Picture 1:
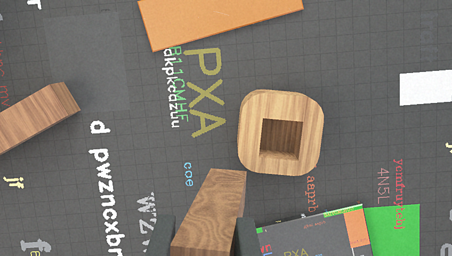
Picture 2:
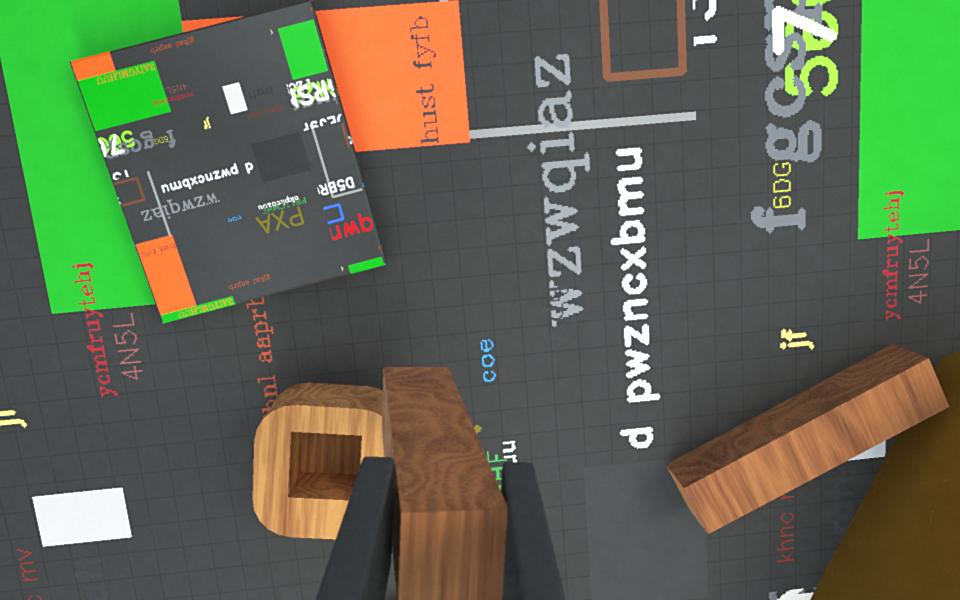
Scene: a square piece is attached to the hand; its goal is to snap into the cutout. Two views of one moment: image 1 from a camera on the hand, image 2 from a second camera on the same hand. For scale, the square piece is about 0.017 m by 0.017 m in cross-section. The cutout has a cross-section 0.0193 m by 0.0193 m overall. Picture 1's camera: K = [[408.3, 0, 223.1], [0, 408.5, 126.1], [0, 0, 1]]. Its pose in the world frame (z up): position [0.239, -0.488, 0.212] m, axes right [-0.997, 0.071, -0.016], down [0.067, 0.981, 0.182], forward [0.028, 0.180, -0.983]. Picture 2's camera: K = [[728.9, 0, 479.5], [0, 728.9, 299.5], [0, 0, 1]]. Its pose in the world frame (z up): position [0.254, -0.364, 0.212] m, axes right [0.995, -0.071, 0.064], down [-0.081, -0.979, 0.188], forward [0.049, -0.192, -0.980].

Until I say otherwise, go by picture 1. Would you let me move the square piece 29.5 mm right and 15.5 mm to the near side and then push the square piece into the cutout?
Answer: No. Tilt the square piece's rear end 5.4° right, pivoting on its tip. Roll it 2.1° clockwise, as seen from its rear end. Then make that move, and push it straight in.
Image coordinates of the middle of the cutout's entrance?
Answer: [280, 139]
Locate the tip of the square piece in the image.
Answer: [227, 186]
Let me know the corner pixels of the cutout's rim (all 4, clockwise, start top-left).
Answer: [262, 118], [303, 121], [298, 160], [258, 157]
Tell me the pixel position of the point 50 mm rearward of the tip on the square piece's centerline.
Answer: [213, 231]
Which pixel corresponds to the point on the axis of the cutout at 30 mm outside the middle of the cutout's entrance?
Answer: [289, 155]
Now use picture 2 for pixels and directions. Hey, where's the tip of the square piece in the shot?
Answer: [415, 397]
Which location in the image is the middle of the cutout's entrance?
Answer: [324, 466]
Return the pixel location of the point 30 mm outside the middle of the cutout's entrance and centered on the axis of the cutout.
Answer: [306, 519]
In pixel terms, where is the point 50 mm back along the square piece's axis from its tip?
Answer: [434, 479]
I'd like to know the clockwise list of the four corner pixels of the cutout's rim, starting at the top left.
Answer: [290, 431], [362, 435], [358, 501], [288, 497]
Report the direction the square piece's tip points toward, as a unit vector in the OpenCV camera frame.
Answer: [-0.16, -0.19, 0.97]
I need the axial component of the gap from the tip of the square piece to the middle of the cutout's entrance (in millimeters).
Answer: 6.5 mm
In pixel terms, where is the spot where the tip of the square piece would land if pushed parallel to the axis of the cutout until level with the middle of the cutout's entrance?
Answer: [415, 390]
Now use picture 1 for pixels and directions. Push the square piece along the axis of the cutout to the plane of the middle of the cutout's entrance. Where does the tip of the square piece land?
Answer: [227, 182]
